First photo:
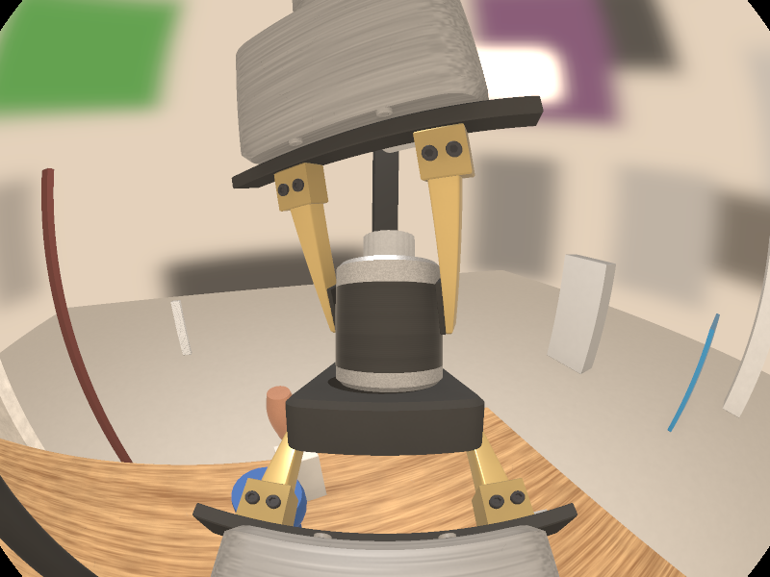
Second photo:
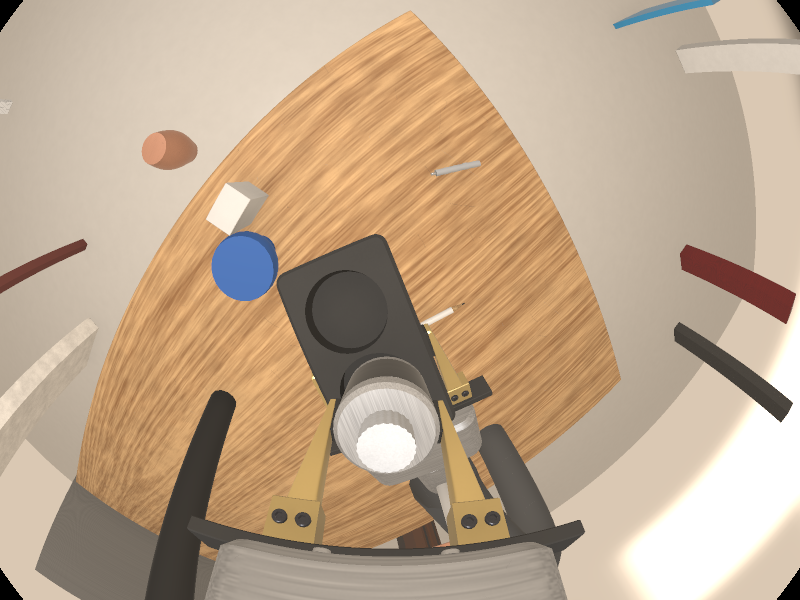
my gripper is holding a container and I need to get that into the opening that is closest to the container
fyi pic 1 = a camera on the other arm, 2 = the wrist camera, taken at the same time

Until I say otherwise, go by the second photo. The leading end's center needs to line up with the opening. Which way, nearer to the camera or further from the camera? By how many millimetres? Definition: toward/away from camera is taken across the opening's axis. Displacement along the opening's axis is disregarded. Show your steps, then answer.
The second photo: leading end at [386, 393], opening at [380, 392]
The first photo: leading end at [389, 381], opening at [381, 381]
Let g be the gap along the axis, d the offset away from the second photo's camera, and s the offset to the right in the second photo
s ≈ 3.7 mm
In the second photo it looks 0.6 mm out along the axis: 0.34 g + 0.94 d - 0.03 s = 0.6
In the first photo it looks 0.0 mm out along the axis: 0.98 g - 0.18 d - 0.09 s = 0.0
Solving: g = 0.4 mm, d = 0.6 mm
Answer: nearer, 0.6 mm

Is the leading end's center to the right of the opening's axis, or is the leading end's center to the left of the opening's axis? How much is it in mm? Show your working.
Leading end at [386, 393], opening at [380, 392]
Gap along the axis ≈ 0.5 mm
Pushed straight in, it lands at [386, 393]
Its miss has a component of 6.8 px to the right
Scale that way ≈ 1.85 px/mm
Offset = 6.8 / 1.85 = 3.7 mm
Answer: right, 3.7 mm

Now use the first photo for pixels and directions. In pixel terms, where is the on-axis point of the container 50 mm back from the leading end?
[389, 259]

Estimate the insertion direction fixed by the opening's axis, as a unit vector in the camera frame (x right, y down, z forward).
[0.00, 0.99, -0.12]

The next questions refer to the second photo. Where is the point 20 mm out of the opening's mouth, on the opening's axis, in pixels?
[379, 406]

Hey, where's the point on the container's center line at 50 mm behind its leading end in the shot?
[386, 437]

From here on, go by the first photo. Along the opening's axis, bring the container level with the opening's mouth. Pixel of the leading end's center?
[389, 382]
